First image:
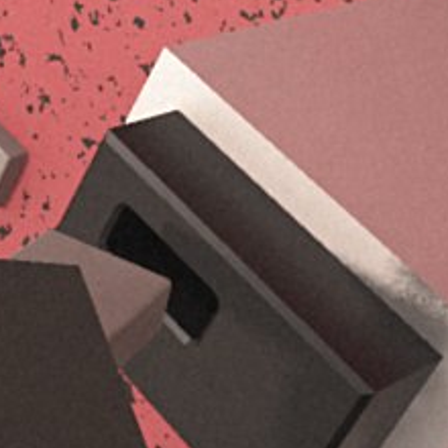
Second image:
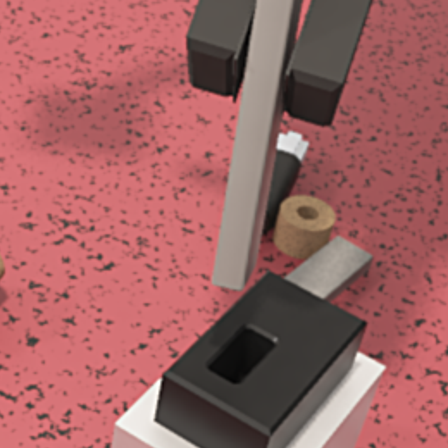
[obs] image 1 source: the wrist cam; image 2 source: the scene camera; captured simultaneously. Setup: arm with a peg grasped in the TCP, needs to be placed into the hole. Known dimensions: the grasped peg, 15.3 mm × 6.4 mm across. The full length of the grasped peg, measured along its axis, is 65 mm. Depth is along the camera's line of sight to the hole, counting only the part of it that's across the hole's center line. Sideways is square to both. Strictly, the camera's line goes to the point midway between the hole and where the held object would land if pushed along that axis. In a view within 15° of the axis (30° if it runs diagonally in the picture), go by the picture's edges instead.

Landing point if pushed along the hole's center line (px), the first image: [190, 246]
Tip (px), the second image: [233, 275]
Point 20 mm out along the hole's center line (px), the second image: [260, 280]
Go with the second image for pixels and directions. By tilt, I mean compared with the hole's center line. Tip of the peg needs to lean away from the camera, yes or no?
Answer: Yes
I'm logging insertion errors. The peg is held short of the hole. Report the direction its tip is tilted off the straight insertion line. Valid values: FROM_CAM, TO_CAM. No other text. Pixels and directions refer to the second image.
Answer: TO_CAM
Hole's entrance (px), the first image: [156, 273]
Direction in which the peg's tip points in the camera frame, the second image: [-0.13, 0.88, 0.45]
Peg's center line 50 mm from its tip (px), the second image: [277, 18]
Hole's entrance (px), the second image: [242, 353]
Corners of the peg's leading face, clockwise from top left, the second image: [225, 259], [256, 265], [242, 292], [210, 285]
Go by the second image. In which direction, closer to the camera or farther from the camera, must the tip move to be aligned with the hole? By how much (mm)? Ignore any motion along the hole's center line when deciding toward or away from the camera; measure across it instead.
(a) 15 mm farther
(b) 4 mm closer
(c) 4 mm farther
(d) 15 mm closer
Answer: b
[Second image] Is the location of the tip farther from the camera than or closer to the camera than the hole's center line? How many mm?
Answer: Farther, 4 mm
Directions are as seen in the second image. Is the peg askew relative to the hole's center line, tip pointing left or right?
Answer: Right
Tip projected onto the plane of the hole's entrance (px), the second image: [220, 333]
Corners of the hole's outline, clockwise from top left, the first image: [122, 203], [218, 301], [192, 345], [99, 246]
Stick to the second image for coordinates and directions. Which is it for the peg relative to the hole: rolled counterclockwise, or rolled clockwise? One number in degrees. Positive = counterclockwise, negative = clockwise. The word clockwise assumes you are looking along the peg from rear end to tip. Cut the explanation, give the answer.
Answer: 17.4
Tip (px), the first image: [103, 278]
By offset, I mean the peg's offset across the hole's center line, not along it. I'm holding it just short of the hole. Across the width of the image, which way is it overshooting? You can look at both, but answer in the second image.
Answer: To the left.
